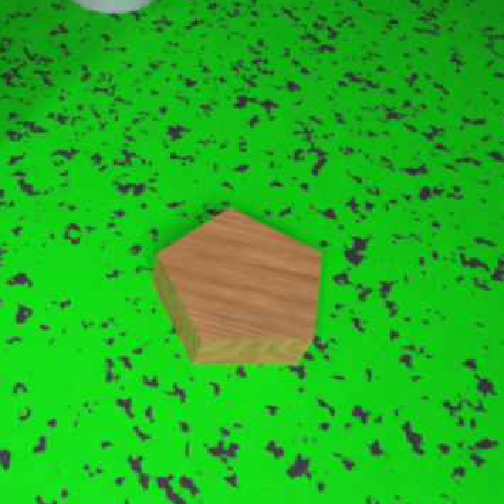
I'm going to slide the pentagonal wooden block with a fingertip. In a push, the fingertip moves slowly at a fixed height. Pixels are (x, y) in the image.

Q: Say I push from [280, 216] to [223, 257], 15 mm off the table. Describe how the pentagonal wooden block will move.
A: It slides, and turns counterclockwise by about 30° (seen from above).
